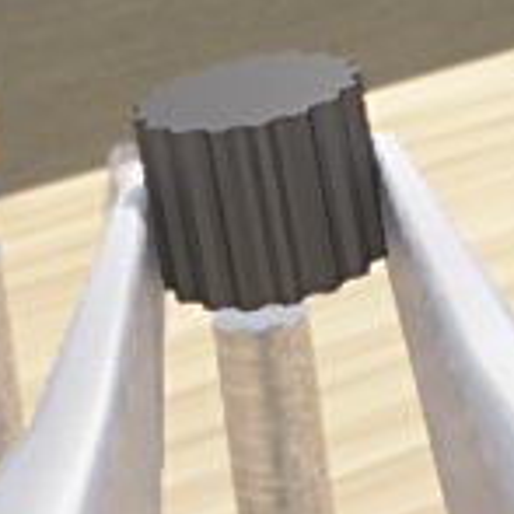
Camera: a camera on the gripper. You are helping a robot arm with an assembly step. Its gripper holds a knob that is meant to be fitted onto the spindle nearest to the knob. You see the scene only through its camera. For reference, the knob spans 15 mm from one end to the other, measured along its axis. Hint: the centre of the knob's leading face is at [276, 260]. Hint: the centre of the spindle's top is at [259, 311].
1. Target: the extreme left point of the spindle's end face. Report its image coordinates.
[210, 318]

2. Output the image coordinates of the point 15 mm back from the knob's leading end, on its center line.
[246, 90]

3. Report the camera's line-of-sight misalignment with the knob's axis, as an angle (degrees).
69°

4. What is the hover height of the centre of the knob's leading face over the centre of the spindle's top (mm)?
6.5 mm

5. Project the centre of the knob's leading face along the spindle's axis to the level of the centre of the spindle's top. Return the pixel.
[286, 335]

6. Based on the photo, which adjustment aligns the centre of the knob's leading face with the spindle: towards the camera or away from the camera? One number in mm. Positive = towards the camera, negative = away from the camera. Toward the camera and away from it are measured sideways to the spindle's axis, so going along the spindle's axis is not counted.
-6.1

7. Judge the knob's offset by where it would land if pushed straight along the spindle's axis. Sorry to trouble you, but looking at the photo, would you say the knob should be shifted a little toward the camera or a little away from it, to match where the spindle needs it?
away

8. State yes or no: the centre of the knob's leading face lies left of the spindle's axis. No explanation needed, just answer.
no

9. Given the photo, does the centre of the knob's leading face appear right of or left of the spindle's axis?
right

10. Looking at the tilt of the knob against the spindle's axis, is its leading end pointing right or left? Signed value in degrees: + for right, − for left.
3

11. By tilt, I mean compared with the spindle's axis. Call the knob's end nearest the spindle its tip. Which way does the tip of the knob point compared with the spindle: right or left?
Right

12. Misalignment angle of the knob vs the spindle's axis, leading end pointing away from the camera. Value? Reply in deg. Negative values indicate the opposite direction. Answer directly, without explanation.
1
